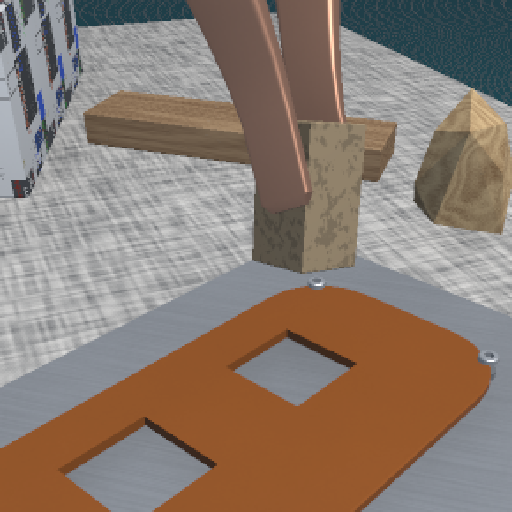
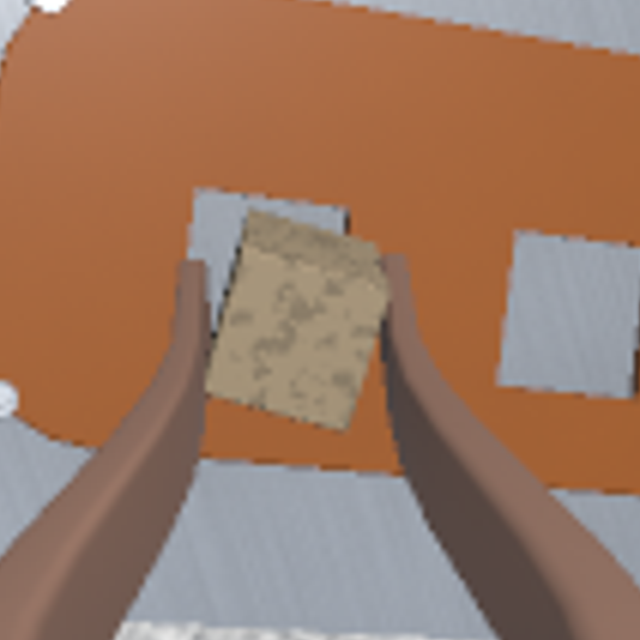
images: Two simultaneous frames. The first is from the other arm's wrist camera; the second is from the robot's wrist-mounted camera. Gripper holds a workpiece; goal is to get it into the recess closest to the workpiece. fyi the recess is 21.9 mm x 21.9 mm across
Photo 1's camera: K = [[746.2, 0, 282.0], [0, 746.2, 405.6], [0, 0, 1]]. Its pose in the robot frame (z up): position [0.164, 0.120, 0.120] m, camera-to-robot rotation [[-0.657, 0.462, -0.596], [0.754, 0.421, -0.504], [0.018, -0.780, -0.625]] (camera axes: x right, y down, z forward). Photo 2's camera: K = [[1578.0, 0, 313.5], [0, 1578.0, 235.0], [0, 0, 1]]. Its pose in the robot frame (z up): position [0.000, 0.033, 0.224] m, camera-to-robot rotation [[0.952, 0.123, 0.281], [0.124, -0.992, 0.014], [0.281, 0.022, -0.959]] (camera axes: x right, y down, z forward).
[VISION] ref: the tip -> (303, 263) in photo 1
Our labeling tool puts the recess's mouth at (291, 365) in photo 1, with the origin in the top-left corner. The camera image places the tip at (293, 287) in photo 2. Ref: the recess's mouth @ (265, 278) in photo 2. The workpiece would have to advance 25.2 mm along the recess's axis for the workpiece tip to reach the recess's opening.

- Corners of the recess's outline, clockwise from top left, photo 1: (225, 366), (287, 329), (357, 363), (297, 406)
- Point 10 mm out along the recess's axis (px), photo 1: (293, 329)
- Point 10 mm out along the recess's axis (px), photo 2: (284, 282)
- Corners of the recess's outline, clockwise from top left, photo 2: (196, 187), (351, 208), (331, 367), (175, 351)
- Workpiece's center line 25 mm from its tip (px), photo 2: (295, 333)
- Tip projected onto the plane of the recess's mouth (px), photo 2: (243, 277)
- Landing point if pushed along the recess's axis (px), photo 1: (299, 359)

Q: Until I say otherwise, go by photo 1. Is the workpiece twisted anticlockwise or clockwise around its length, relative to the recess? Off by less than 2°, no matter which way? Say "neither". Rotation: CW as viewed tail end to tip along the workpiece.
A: Clockwise

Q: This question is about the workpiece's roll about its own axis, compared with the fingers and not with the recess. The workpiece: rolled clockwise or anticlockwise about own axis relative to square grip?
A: Clockwise

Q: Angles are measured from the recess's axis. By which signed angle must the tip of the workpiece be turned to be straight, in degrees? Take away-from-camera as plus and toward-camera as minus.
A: +17.1°

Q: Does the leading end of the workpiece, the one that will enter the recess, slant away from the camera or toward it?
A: toward

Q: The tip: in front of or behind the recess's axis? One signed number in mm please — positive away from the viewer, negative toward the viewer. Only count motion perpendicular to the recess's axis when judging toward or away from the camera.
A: 2.4

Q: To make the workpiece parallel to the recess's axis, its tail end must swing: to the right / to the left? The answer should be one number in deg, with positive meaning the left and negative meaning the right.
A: 1.1

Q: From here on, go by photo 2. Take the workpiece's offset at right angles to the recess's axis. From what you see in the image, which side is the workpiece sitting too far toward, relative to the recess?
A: The left

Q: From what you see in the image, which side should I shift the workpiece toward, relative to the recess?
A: The right

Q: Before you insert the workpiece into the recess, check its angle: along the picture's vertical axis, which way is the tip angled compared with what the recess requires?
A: Up
